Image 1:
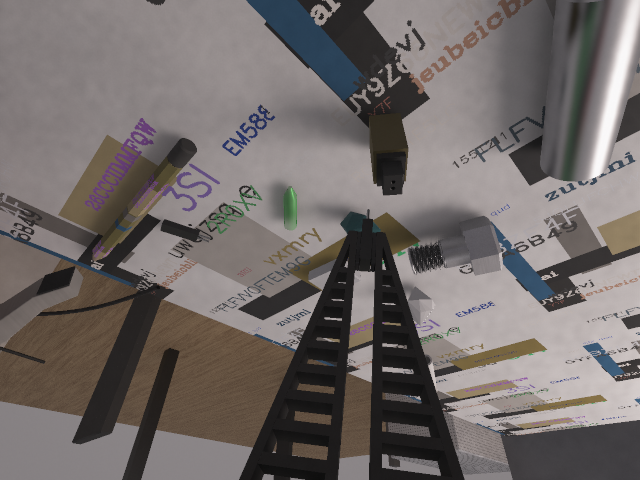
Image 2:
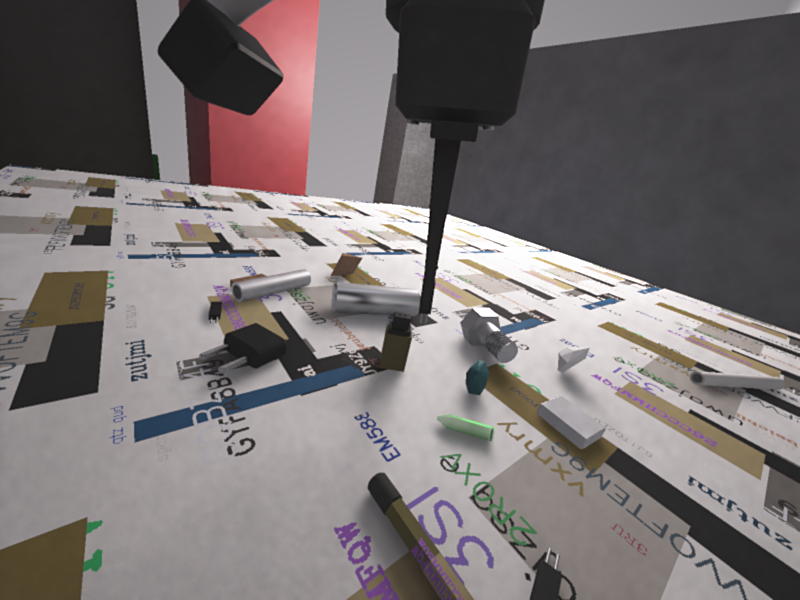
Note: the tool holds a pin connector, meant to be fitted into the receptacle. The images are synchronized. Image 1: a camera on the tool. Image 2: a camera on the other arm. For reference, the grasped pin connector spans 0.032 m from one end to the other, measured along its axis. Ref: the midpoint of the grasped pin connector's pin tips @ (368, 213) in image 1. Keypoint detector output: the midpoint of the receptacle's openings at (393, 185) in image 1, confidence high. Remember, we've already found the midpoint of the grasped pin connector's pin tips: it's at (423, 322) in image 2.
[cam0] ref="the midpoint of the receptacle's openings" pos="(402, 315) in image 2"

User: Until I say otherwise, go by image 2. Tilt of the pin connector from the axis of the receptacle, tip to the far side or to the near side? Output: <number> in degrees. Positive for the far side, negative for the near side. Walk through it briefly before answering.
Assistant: If it were straight, the pin connector would be seen about 64° from end-on
It's seen about 58° from end-on
Its rear end leans 64 - 58 = 6° to the near side, so its tip points to the far side
Answer: +6
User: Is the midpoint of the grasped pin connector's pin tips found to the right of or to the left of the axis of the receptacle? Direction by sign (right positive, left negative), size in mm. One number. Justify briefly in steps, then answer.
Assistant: Tip at (423, 322), receptacle at (402, 315)
Gap along the axis ≈ 2.4 mm
Pushed straight in, it lands at (422, 325)
Its miss has a component of 21.7 px right
Scale that way ≈ 1.44 px/mm
Offset = 21.7 / 1.44 = 15.1 mm
Answer: +15.1
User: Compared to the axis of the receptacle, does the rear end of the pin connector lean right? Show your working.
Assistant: Tip at (423, 322)
10 mm back along its center line: (425, 310)
If it were straight, that would be at (426, 309)
The difference has a component of 1.4 px left
At about 1.51 px/mm, that's 1.4 / 1.51 = 0.9 mm
Its rear end leans asin(0.9 / 10) = 5° that way, so its tip points right
Answer: no
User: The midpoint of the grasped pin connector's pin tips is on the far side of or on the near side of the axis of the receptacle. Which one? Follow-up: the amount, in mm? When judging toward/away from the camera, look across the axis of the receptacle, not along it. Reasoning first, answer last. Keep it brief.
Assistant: Image 2: tip at (423, 322), receptacle at (402, 315)
Image 1: tip at (368, 213), receptacle at (393, 185)
Let g be the gap along the axis, d the offset away from image 2's camera, and s the offset to the right in image 2
s ≈ 15.0 mm
In image 2 it looks -2.0 mm out along the axis: 0.9 g + 0.43 d - 0.02 s = -2.0
In image 1 it looks -13.1 mm across the axis (right is positive): 0.96 d - 0.28 s = -13.1
Solving: g = 2.5 mm, d = -9.3 mm
Answer: near side, 9.3 mm
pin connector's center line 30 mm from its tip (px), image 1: (365, 261)
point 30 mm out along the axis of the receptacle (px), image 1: (401, 238)
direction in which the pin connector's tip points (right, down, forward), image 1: [0.13, -0.69, 0.71]
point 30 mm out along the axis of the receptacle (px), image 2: (411, 275)
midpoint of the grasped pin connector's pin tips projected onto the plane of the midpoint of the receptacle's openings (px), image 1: (367, 209)
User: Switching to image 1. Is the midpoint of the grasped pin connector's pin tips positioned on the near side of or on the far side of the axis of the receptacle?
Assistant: far side
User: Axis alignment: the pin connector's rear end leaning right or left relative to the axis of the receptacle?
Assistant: left
